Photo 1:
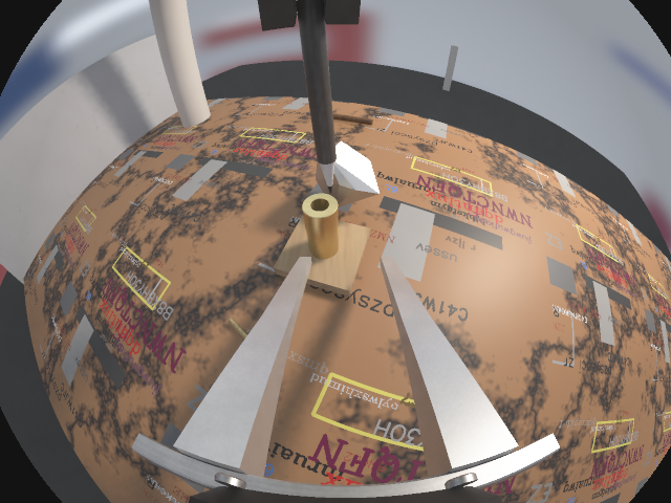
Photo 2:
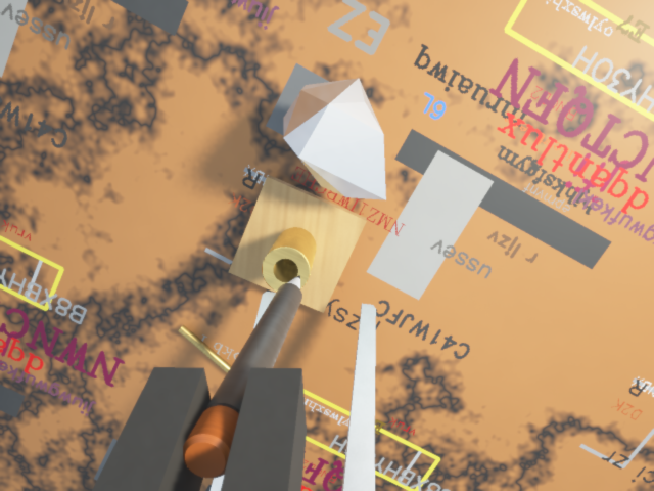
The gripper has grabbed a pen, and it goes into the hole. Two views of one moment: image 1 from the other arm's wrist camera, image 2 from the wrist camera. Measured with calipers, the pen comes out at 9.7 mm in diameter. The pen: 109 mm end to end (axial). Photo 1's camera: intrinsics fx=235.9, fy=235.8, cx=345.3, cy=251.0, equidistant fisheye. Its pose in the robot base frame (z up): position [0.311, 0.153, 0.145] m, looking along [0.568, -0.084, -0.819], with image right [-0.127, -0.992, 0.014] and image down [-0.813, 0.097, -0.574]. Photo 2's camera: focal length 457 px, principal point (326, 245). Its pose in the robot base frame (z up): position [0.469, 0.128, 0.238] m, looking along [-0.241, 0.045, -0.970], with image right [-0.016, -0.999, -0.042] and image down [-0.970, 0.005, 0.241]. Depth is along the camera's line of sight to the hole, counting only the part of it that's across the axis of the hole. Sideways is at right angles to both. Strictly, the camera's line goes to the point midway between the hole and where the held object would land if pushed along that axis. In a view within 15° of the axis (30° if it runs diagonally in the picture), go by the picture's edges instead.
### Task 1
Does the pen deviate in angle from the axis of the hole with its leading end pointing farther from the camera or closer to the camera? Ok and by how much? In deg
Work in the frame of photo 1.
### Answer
0.3° farther
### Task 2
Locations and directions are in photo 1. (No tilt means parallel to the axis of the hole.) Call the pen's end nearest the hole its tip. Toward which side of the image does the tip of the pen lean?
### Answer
Right
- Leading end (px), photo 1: (330, 192)
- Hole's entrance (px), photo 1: (319, 204)
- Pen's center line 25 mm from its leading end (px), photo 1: (326, 154)
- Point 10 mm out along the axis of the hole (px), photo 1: (318, 191)
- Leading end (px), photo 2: (299, 276)
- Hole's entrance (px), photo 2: (285, 270)
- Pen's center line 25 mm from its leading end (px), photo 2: (288, 298)
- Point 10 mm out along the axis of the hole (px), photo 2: (282, 277)
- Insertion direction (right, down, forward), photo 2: [0.04, -0.24, 0.97]
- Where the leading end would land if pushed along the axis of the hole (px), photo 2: (301, 270)
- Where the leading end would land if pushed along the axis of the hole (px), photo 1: (331, 203)
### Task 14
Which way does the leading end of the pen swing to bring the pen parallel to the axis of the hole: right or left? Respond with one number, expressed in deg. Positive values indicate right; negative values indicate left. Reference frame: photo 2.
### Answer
-3.1
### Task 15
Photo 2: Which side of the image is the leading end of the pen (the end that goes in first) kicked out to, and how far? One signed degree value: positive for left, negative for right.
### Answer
-3.1°
